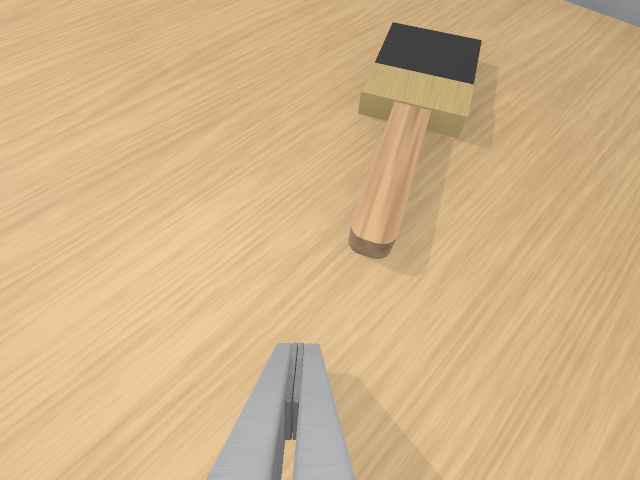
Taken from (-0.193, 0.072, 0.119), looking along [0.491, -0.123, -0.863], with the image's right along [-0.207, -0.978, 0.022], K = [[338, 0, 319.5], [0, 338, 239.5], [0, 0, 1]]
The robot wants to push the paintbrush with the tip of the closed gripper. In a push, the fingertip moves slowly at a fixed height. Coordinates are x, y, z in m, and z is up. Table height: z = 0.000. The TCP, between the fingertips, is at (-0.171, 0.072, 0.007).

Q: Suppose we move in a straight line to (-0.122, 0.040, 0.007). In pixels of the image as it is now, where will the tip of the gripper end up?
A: (354, 217)

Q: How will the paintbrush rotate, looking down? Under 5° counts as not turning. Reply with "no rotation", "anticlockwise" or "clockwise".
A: no rotation
